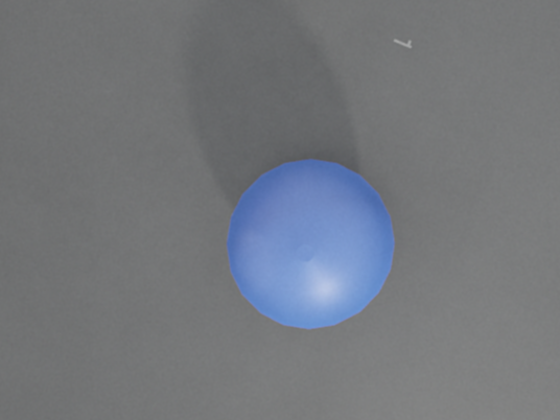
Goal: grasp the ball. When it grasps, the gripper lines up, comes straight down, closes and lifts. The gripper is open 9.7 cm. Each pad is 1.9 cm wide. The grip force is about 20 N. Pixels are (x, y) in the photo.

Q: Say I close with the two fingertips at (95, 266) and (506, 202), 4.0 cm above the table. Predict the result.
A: It slips out of the fingers as they lift.
